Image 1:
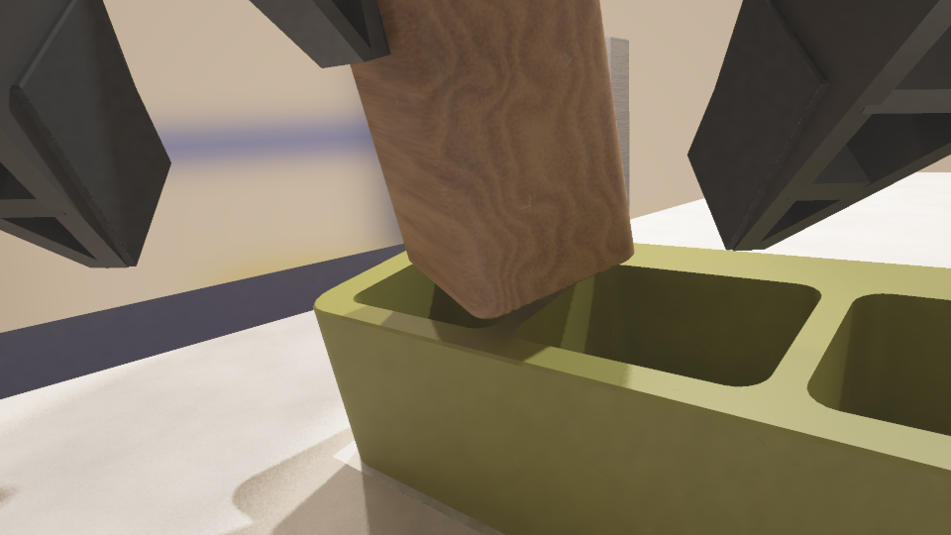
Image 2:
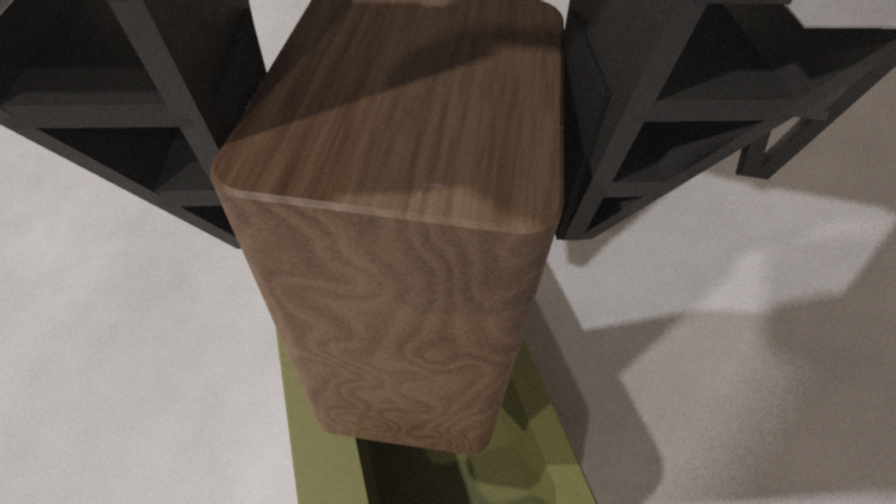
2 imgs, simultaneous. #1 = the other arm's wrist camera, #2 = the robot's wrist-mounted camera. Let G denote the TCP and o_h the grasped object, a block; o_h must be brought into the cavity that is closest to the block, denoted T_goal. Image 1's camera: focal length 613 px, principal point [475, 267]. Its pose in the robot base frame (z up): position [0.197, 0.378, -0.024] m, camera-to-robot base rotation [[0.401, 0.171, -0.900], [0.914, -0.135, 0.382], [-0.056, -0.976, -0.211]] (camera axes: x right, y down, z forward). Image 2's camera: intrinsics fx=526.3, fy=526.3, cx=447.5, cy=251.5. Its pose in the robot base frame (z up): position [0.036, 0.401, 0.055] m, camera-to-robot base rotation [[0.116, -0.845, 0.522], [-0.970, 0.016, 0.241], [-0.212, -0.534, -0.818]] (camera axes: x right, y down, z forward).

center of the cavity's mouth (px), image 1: [462, 280]
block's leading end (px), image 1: [511, 256]
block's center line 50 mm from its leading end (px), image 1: [457, 16]
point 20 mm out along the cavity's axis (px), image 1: [445, 201]
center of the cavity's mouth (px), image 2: [441, 426]
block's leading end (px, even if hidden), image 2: [418, 343]
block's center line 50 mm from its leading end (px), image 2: [417, 184]
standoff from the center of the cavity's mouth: 7.9 mm
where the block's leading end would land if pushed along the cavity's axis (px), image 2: [420, 359]
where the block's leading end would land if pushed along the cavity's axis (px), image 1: [517, 289]
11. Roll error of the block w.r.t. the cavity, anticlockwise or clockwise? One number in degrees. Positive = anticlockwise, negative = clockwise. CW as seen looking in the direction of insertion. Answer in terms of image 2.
-25
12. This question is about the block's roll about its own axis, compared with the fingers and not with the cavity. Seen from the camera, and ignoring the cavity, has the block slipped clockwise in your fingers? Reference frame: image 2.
Yes
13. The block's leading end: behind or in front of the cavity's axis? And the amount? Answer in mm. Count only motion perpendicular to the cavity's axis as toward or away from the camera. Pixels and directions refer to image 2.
behind, 16.6 mm
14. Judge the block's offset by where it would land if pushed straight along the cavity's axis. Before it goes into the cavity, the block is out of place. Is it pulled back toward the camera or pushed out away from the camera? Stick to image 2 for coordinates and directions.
Pushed out
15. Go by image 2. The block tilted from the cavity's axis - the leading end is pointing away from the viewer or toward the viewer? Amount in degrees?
toward, 1°
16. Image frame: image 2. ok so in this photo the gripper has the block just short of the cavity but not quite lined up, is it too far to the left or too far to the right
too far to the left
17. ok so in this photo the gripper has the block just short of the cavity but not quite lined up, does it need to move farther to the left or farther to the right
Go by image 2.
farther to the right
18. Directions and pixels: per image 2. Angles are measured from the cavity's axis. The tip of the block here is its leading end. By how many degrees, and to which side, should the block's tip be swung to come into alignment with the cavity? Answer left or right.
4 degrees, right
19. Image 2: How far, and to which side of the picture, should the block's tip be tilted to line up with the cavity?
4° to the right
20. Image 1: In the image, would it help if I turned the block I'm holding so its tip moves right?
No
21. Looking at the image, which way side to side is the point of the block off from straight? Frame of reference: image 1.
Right
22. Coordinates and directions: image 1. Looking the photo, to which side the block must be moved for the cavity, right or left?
Left
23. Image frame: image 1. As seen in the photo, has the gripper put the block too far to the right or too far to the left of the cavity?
It has put it too far to the right.
